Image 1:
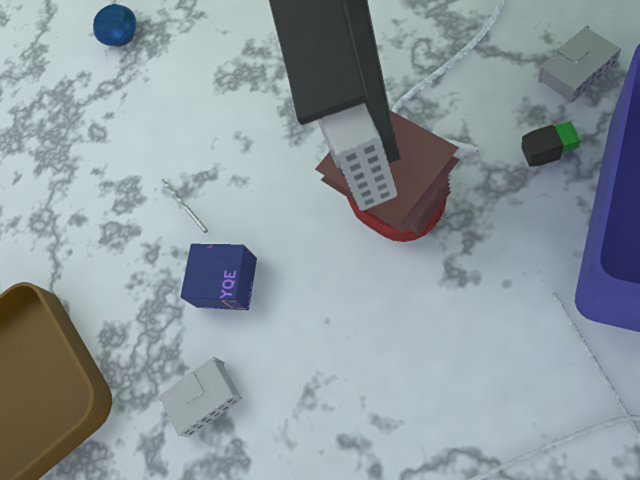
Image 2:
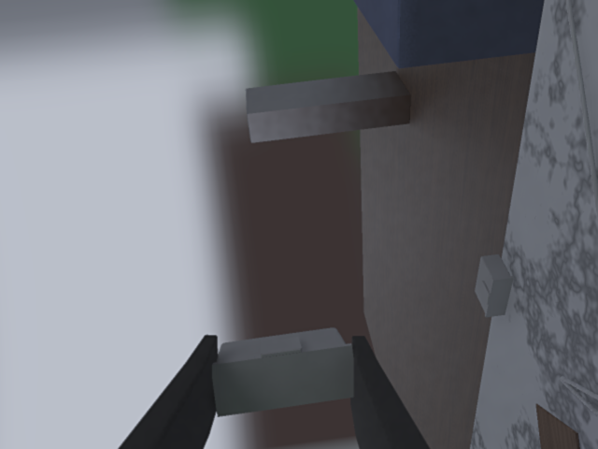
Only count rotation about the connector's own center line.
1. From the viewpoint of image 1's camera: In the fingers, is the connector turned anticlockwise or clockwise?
clockwise
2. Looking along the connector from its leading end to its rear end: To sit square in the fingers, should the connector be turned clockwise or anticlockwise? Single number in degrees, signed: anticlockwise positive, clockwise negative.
7
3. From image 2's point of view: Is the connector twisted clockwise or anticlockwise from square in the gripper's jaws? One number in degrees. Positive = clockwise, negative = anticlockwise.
-7
